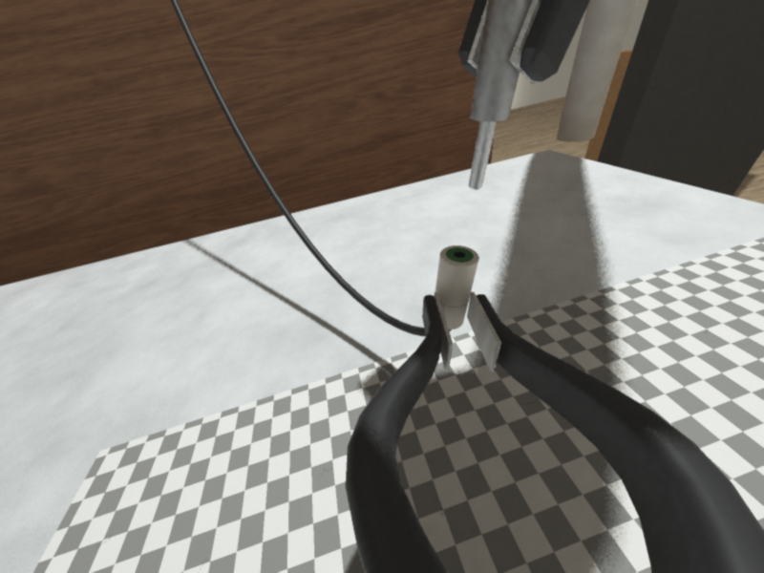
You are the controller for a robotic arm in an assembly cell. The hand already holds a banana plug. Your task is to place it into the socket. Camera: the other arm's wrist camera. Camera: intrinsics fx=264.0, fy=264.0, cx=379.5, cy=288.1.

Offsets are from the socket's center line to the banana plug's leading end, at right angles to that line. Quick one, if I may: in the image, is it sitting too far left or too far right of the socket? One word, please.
right

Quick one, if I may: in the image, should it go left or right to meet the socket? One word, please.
left

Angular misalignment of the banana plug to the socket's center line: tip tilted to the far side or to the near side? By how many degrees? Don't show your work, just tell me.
far side, 4°

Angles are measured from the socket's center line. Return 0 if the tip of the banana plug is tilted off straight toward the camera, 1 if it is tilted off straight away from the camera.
1

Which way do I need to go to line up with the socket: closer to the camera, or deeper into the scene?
Closer to the camera.

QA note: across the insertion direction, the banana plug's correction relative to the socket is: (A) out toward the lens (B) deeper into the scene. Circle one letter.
A
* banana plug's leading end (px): [474, 187]
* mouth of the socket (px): [459, 254]
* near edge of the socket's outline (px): [458, 257]
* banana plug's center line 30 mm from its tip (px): [501, 53]
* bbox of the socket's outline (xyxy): [453, 251, 465, 258]
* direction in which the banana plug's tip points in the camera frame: [0.05, 0.72, 0.69]
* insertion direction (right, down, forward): [0.04, 0.76, 0.65]
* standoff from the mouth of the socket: 2.31 cm
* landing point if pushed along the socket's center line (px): [462, 253]
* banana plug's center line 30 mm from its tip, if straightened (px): [501, 53]
